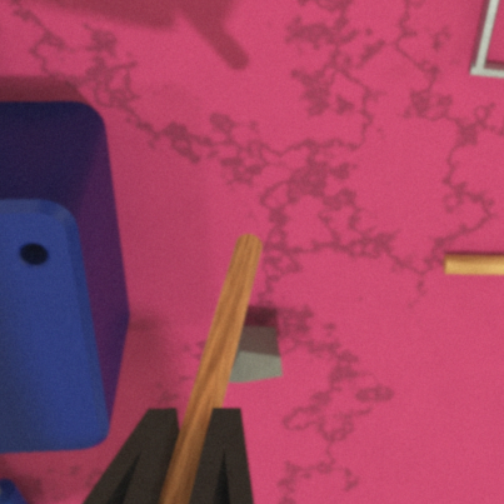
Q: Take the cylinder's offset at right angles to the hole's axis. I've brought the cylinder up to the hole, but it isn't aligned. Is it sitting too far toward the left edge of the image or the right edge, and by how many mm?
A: The right edge, 34.8 mm
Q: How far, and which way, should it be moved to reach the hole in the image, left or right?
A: 34.8 mm left
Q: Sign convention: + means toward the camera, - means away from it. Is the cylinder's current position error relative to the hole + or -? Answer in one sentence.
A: The error is +.
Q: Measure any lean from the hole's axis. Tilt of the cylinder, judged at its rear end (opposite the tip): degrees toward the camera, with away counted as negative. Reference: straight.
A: 3°
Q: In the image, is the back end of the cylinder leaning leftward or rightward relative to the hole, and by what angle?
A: Leftward, 8°
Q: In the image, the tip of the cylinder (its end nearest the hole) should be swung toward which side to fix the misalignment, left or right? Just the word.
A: left
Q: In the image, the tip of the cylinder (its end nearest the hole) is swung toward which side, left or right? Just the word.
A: right
